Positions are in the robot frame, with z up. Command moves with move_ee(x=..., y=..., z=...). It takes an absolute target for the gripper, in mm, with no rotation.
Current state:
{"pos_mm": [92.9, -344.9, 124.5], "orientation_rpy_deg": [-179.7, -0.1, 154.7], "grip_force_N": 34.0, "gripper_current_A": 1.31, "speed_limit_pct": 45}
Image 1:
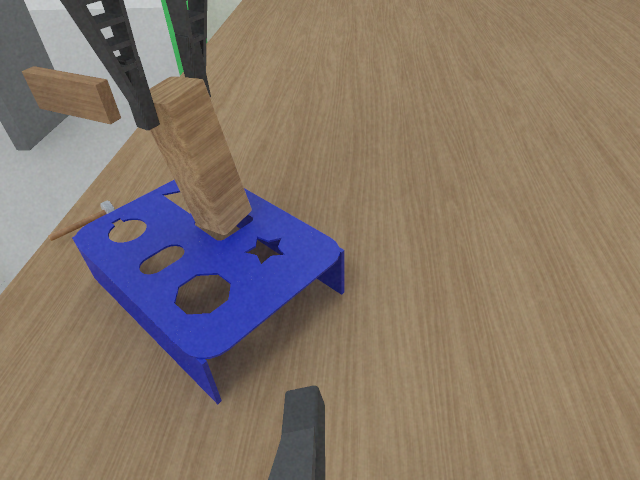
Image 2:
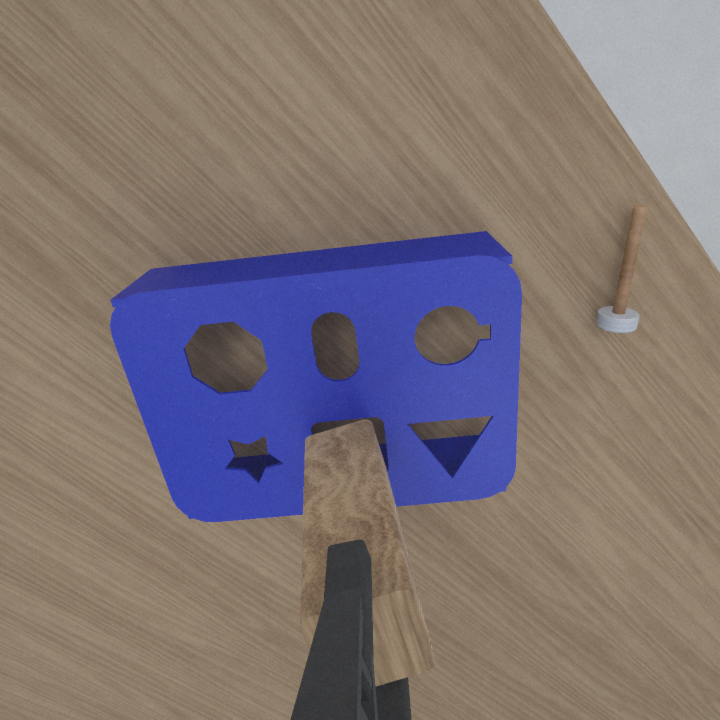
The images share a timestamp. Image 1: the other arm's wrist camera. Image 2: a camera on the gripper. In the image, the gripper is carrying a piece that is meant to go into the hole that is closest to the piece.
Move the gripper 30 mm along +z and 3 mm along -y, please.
move_ee(x=92.9, y=-347.9, z=154.5)

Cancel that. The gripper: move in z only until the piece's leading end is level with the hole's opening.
move_ee(x=92.9, y=-344.9, z=120.1)
